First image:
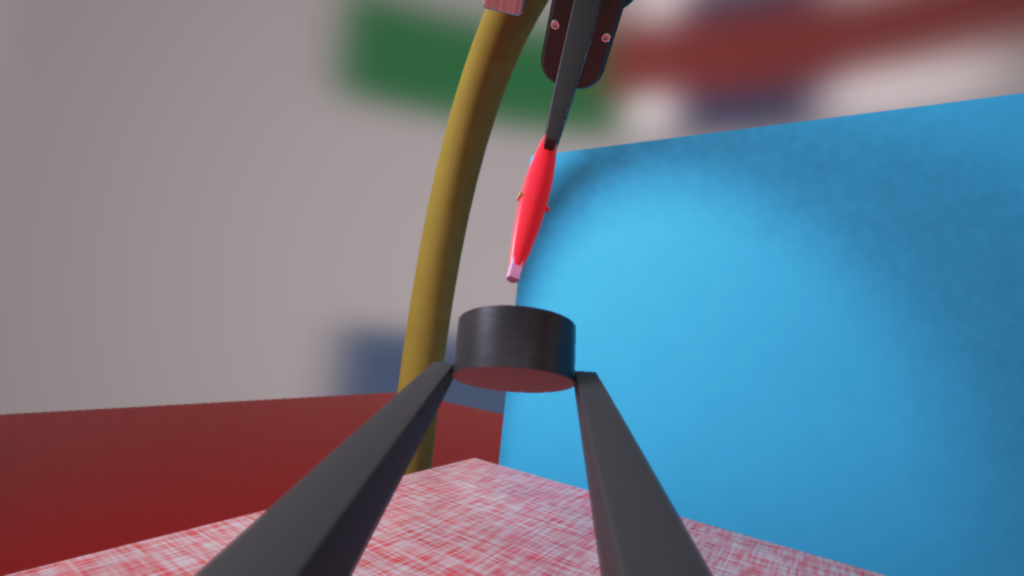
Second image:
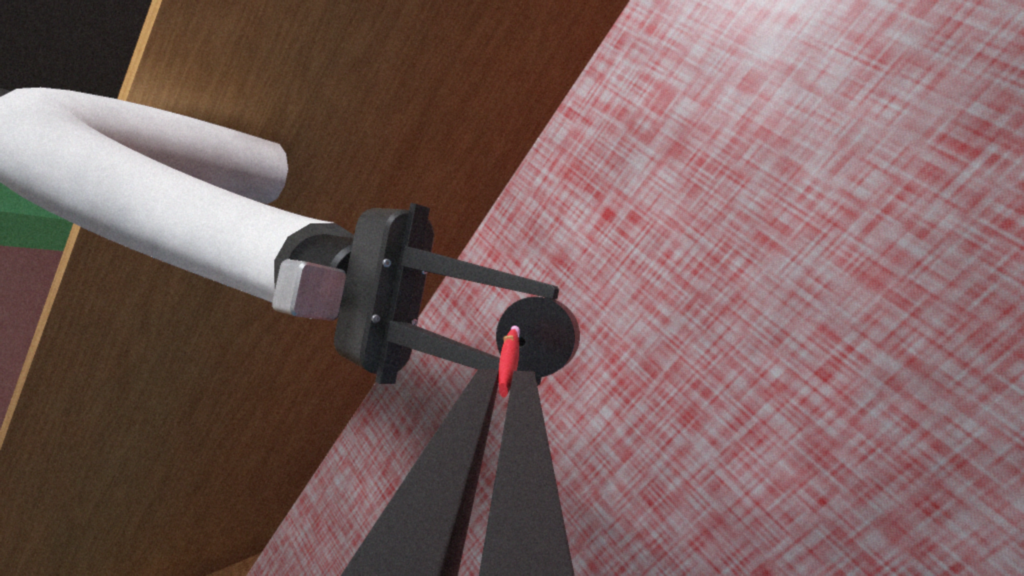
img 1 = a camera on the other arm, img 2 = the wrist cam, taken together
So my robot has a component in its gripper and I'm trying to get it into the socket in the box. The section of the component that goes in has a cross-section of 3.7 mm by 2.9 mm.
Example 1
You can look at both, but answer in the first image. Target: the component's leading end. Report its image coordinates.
(512, 279)
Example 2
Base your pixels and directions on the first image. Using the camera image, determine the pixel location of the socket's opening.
(528, 320)
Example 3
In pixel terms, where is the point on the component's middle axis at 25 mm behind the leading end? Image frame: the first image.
(529, 217)
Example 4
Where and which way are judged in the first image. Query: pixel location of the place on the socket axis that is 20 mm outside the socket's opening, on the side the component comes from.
(532, 254)
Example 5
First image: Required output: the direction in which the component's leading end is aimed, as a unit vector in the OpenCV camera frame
[-0.21, 0.79, -0.58]
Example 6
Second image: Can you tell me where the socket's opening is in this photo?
(520, 342)
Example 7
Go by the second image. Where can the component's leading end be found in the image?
(515, 330)
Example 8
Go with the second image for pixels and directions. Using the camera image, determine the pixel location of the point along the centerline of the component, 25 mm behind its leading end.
(511, 346)
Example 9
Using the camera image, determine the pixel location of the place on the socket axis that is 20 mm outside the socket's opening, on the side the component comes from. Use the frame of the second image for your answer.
(507, 345)
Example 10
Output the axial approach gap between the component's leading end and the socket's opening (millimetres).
11.8
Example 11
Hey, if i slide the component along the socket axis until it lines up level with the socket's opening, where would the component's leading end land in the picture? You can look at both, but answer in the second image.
(522, 329)
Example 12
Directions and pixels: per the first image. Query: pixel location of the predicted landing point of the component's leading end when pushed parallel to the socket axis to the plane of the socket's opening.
(509, 318)
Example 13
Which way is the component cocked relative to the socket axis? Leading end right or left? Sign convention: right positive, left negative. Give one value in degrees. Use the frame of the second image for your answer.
-12
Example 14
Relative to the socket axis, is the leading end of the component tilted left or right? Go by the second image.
Left
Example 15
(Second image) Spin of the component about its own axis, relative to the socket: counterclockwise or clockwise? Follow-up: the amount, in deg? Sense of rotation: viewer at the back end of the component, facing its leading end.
Can't tell exactly from this view: probably between 10 degrees counterclockwise and 37 degrees counterclockwise. I'd look again from closer, or from another side.
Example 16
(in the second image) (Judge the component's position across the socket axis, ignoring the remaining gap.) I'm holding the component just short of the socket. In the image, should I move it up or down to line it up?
down
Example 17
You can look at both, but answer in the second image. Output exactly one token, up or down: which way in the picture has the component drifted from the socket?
up
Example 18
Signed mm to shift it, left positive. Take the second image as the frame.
0.8 mm
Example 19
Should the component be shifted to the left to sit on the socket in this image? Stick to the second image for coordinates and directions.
Yes
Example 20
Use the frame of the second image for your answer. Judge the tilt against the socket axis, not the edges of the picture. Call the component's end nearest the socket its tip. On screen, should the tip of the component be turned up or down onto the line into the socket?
down
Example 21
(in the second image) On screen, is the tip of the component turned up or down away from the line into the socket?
up
